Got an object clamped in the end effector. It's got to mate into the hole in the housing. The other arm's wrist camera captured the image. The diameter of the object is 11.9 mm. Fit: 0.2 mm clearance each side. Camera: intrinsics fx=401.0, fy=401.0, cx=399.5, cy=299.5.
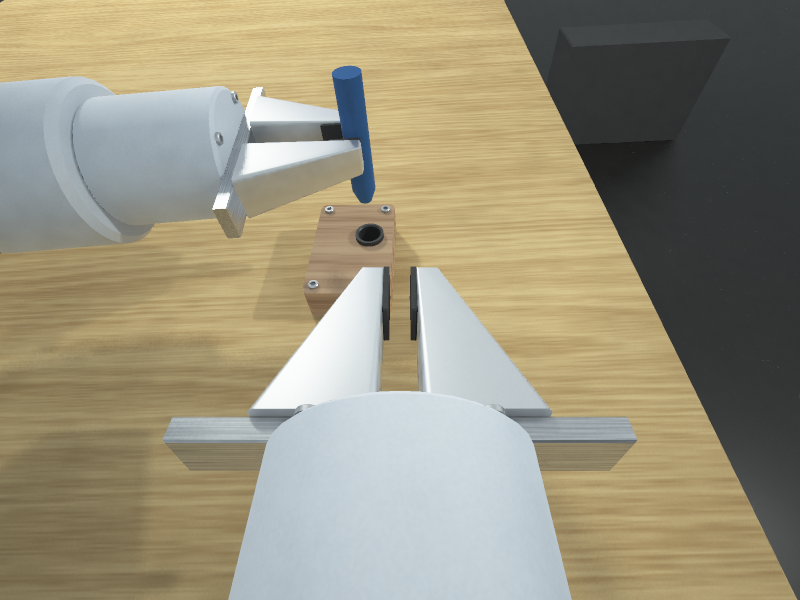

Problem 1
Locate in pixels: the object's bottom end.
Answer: [365, 199]
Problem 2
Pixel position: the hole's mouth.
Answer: [369, 233]
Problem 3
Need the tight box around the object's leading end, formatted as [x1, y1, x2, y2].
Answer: [359, 195, 372, 203]
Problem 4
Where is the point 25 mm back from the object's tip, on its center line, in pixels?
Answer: [359, 157]
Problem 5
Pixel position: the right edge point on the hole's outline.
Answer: [380, 231]
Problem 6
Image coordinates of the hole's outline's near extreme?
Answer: [370, 240]
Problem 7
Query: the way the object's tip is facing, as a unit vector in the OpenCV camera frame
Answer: [0.05, 0.61, 0.79]
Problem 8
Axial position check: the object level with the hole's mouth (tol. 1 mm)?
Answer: no
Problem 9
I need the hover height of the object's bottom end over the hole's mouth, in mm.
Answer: 24.3
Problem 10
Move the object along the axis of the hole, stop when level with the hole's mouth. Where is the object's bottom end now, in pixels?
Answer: [370, 233]
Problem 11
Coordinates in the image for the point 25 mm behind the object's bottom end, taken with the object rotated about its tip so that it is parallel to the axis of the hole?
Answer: [359, 157]
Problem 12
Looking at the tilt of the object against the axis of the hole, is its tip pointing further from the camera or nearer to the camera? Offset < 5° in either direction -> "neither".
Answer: neither
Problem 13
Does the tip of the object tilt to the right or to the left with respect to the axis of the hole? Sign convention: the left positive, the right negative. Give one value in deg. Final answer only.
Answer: 0
